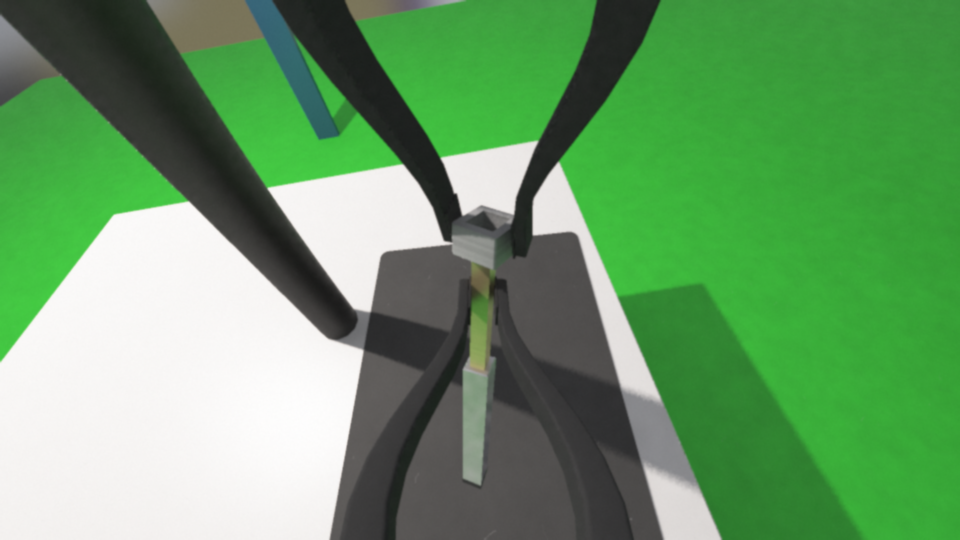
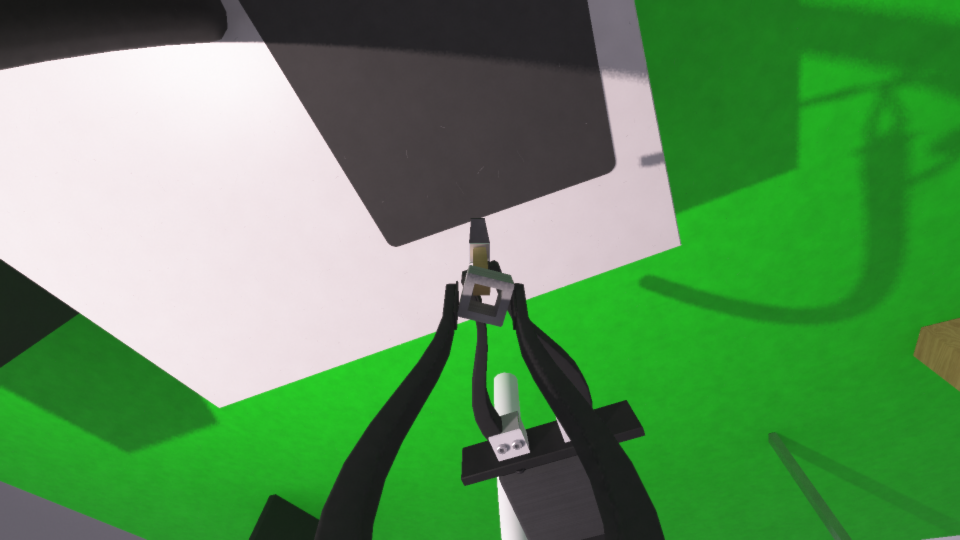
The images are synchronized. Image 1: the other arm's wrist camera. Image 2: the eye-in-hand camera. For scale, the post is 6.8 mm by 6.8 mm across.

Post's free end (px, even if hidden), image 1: (484, 249)
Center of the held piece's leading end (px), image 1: (487, 251)
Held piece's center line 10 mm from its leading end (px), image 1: (487, 224)
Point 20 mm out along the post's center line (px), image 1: (486, 193)
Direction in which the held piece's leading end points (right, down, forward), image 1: [-0.01, 0.81, 0.59]
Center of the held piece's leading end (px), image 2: (484, 290)
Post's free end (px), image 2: (481, 287)
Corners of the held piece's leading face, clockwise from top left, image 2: (469, 264), (512, 275), (500, 315), (458, 304)
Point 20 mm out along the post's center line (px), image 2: (482, 305)
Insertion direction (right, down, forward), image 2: [-0.01, -0.28, 0.96]
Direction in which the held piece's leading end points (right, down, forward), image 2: [0.00, -0.28, 0.96]
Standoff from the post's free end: 0.3 mm
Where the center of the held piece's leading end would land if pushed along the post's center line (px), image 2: (484, 289)
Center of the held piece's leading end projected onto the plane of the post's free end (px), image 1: (487, 251)
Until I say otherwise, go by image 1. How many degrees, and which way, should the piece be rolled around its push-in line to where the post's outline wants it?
15° counterclockwise.
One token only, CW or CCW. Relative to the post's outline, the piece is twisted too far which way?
CW
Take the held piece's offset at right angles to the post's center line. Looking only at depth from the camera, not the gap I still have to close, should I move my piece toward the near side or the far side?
Toward the far side.
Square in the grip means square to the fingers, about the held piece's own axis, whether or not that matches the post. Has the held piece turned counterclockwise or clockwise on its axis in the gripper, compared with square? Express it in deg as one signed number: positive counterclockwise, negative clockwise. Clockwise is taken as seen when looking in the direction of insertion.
-15
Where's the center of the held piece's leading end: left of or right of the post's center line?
Right
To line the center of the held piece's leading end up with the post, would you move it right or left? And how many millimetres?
Left, 0.9 mm
